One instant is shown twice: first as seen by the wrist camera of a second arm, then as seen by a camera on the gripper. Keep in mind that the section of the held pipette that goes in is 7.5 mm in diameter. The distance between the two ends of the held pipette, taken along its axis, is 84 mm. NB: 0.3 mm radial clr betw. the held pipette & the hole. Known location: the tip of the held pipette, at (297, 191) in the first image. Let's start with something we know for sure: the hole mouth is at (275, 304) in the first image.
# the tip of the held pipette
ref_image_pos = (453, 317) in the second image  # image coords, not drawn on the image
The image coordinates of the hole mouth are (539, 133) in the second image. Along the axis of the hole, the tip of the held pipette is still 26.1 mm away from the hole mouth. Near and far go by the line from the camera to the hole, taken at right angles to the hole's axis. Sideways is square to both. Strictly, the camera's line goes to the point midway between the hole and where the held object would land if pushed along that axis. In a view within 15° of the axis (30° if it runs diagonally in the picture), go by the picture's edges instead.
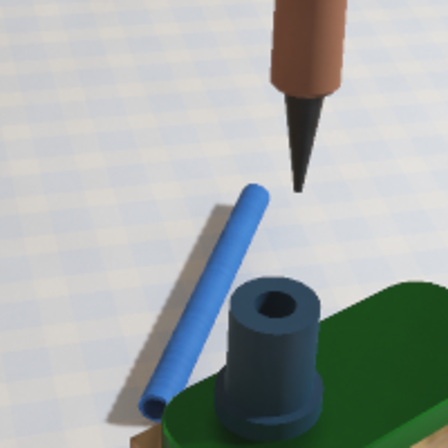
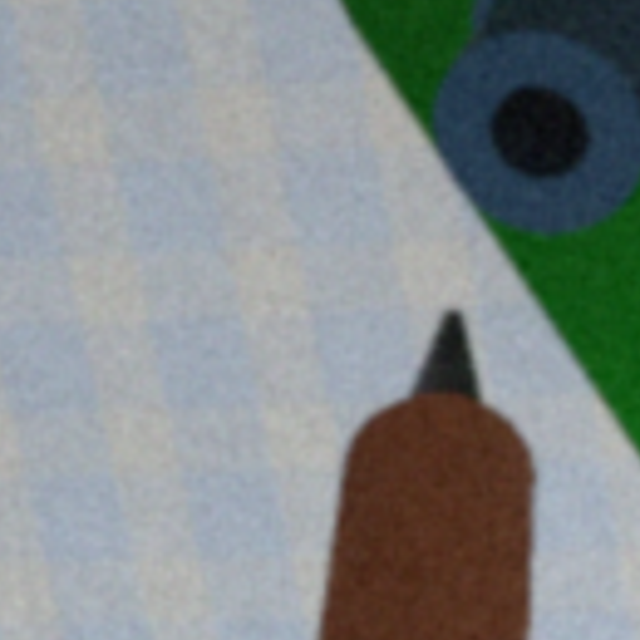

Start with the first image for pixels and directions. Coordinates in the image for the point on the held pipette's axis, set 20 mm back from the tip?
(305, 85)
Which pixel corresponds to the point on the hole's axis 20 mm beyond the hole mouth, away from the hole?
(281, 218)
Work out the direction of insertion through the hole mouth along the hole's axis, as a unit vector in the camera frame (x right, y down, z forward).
[-0.11, 0.84, 0.53]
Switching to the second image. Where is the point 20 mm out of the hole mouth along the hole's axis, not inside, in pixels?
(476, 247)
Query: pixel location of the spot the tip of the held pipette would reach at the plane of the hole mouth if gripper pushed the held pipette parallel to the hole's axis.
(537, 162)
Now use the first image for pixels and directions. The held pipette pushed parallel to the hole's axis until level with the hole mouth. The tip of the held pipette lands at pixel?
(288, 304)
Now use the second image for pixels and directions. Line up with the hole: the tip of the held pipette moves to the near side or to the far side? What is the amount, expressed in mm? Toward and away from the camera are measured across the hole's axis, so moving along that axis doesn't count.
2.3 mm to the near side
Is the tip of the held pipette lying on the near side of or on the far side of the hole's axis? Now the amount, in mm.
2.3 mm to the far side
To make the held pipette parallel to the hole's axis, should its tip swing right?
Yes
